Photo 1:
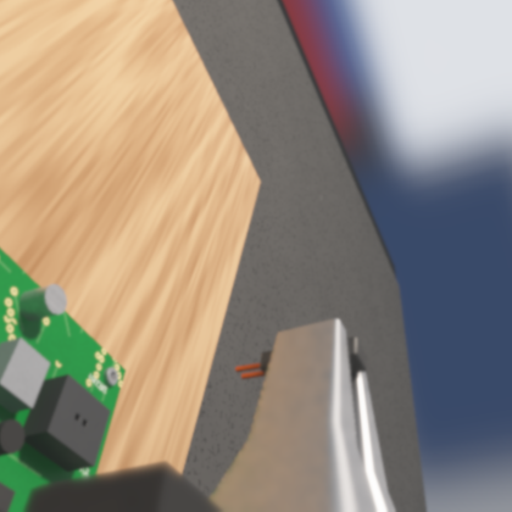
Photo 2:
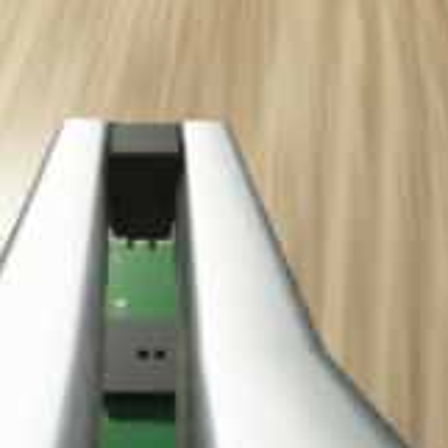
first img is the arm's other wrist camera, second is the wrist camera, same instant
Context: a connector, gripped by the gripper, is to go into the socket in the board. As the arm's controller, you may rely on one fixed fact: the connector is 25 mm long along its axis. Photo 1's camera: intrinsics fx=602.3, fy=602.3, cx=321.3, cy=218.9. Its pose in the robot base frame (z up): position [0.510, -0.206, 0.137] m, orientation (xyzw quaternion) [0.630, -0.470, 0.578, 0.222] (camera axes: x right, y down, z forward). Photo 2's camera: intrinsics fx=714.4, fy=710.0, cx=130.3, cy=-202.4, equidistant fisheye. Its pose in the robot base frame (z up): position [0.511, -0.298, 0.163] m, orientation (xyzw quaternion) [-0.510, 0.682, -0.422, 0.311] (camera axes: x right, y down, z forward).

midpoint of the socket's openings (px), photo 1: (81, 420)
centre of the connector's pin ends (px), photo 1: (239, 373)
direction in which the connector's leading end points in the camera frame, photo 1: [-0.93, 0.21, 0.29]
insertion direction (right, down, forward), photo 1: [-0.94, 0.26, 0.23]
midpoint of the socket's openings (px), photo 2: (151, 354)
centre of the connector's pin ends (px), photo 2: (140, 246)
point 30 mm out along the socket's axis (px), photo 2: (158, 281)
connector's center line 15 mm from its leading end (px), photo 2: (143, 189)
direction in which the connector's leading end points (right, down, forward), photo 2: [0.00, 0.86, 0.52]
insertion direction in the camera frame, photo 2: [-0.01, 0.89, 0.45]
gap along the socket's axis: 37 mm
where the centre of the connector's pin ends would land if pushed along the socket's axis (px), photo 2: (136, 347)
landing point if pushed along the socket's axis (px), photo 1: (76, 409)
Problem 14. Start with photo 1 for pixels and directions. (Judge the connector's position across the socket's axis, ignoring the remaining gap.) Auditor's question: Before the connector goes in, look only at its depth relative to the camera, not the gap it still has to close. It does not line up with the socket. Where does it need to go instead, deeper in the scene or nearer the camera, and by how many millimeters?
Deeper in the scene, 1 mm
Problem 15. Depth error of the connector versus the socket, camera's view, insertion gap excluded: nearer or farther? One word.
nearer
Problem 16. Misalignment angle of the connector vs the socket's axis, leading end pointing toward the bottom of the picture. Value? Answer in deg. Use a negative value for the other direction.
-3
